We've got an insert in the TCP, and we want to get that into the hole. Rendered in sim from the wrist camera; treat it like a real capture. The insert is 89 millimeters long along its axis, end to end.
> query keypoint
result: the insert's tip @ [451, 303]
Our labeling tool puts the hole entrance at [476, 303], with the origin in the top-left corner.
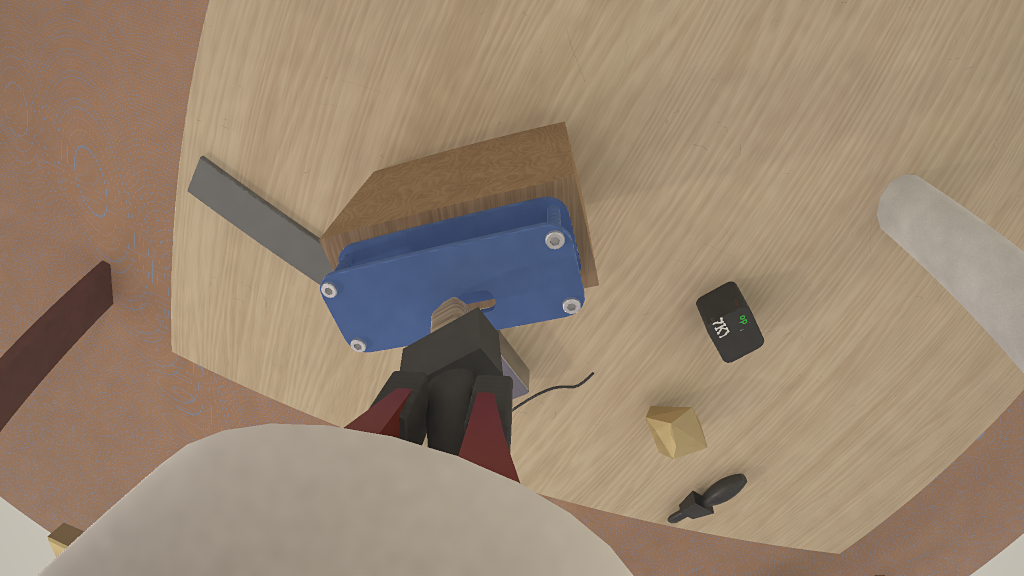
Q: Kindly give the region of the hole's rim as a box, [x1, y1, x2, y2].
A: [456, 290, 495, 315]
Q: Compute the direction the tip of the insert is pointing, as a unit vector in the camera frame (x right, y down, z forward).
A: [-0.08, -0.50, 0.86]
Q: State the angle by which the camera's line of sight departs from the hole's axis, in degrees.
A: 35
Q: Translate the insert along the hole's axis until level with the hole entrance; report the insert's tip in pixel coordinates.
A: [452, 298]
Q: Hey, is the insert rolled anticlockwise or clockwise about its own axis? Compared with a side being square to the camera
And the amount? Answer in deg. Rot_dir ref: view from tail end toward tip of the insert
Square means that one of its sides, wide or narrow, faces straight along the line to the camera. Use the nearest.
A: 36° anticlockwise
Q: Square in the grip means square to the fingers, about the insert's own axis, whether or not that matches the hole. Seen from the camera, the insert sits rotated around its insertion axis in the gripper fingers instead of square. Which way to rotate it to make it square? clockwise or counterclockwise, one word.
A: clockwise
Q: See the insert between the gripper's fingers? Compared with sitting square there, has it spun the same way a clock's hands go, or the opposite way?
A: It has spun the opposite way to a clock's hands, by 32°.
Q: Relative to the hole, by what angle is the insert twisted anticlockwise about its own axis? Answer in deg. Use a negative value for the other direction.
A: 16
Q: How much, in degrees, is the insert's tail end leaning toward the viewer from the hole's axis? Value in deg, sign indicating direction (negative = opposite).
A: 4
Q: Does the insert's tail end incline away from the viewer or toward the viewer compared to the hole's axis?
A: toward
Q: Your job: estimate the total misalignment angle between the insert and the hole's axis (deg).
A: 8
